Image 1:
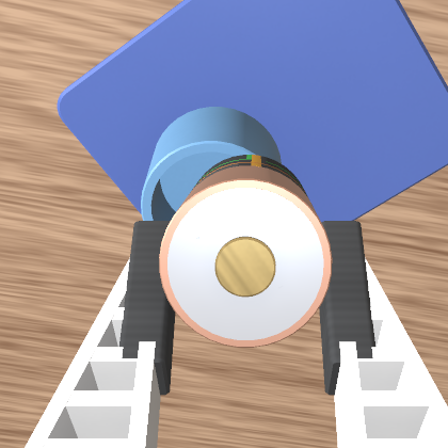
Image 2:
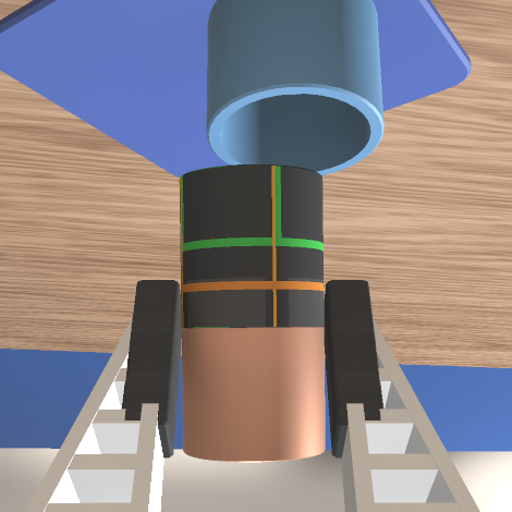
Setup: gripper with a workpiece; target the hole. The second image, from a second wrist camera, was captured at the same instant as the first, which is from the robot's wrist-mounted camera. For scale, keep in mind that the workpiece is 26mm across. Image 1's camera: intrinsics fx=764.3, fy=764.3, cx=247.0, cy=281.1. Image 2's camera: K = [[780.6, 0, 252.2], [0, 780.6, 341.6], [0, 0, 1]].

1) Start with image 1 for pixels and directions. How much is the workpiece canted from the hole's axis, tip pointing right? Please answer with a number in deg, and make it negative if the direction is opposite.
1.4
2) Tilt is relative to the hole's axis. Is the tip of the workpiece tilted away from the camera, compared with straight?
Yes
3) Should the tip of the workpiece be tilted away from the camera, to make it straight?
No
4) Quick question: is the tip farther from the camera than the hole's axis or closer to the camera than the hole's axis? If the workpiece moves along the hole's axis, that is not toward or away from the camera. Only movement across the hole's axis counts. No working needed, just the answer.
closer
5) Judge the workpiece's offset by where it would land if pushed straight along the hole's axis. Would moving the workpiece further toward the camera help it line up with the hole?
No
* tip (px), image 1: (248, 216)
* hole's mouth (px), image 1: (212, 210)
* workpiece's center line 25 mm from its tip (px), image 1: (247, 236)
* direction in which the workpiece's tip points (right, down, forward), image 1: [0.01, -0.23, 0.97]
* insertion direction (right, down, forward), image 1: [0.01, -0.51, 0.86]
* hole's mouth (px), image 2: (294, 137)
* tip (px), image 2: (251, 177)
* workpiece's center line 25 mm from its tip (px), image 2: (252, 314)
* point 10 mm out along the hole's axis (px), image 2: (296, 187)
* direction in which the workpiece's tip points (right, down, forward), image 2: [-0.01, -1.00, -0.02]
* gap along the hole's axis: 7.0 mm
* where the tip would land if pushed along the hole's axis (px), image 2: (250, 143)
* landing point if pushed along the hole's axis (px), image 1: (249, 202)
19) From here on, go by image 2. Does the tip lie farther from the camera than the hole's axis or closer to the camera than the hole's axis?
farther
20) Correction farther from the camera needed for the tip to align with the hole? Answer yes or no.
no
